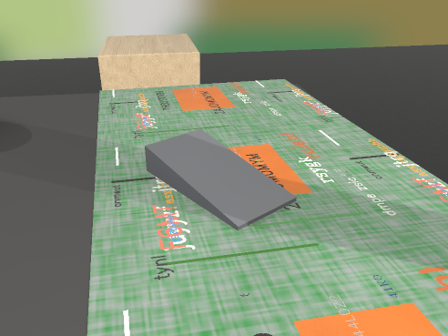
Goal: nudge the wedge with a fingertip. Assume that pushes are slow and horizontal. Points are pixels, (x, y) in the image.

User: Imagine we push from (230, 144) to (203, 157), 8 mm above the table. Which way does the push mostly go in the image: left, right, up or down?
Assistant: left

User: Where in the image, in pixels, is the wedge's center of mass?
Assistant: (204, 169)

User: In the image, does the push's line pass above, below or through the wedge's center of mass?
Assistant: Above it

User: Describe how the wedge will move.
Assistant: It slides, and turns counterclockwise by about 20° (seen from above).
